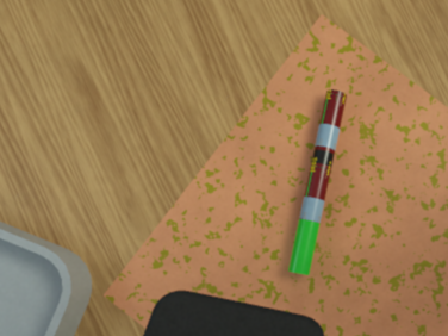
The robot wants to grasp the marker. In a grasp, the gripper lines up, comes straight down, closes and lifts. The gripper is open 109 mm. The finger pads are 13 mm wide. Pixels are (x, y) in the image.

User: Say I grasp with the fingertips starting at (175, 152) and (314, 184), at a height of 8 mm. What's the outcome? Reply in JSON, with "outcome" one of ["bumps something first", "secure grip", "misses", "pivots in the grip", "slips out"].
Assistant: {"outcome": "bumps something first"}
